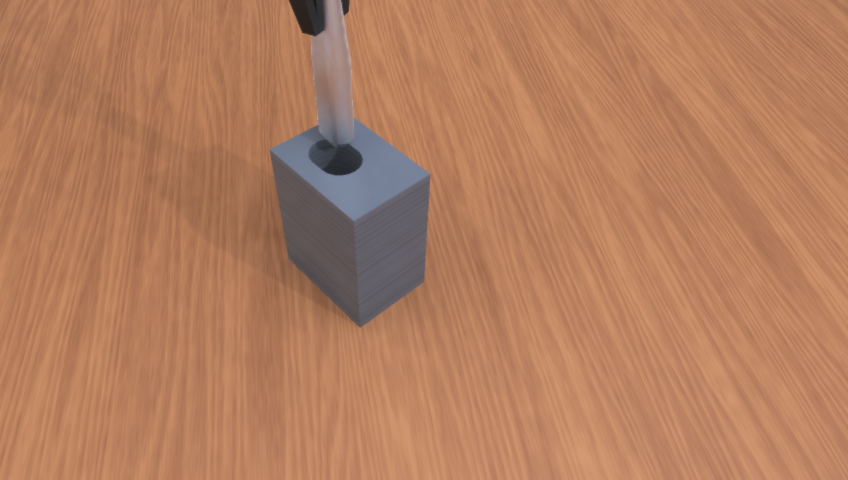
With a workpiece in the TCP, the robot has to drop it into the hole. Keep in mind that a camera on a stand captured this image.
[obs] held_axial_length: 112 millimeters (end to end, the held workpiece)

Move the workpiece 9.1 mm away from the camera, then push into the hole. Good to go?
No. That move goes the wrong way. Move the workpiece 9.1 mm towards the camera. Then guide it straight in.
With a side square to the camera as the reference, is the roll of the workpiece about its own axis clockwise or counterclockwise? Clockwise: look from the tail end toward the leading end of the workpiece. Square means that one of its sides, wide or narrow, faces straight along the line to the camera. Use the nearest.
counterclockwise
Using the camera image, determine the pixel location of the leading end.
(337, 140)
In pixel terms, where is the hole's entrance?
(335, 156)
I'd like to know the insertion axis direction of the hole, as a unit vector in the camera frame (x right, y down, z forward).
[-0.04, 0.67, 0.74]
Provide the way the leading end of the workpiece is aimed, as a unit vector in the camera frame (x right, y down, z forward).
[-0.04, 0.67, 0.74]
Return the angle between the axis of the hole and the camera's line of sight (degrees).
49.4°
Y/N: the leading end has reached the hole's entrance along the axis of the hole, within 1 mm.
yes
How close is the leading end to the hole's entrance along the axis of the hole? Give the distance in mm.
0.2 mm
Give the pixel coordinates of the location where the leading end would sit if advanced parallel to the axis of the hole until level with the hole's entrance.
(337, 140)
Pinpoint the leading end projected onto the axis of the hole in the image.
(335, 156)
